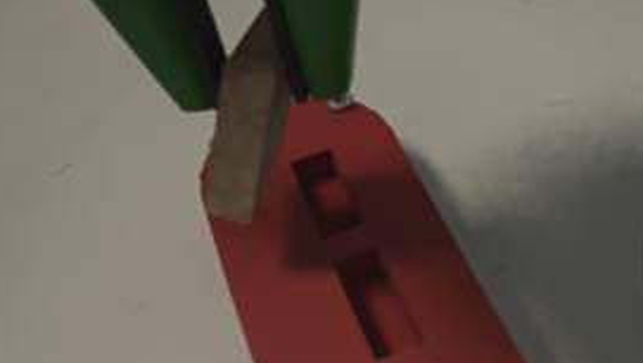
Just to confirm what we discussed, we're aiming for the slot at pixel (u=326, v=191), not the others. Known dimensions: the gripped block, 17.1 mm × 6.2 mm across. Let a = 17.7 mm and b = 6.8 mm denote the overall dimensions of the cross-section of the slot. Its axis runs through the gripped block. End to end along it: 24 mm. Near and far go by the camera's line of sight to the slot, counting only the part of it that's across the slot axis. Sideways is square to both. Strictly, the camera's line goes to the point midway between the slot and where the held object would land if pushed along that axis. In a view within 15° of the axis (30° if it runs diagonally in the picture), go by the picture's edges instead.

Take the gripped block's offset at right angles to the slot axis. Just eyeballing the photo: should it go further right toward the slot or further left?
It should go further right.
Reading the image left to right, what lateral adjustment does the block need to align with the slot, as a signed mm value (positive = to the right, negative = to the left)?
+11 mm
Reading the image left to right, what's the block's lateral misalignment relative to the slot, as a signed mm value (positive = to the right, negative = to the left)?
-11 mm
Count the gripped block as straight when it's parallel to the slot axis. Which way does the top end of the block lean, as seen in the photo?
Right
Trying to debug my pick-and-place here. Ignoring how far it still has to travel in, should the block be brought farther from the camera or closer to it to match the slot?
Farther
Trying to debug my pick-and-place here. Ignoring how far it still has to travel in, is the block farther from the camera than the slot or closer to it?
Closer
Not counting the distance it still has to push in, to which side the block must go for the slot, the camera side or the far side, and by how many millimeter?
To the far side, 3 mm.
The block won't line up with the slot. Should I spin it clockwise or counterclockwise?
Spin it 29° counterclockwise.
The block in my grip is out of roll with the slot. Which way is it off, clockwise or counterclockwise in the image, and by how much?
Clockwise, by 29°.
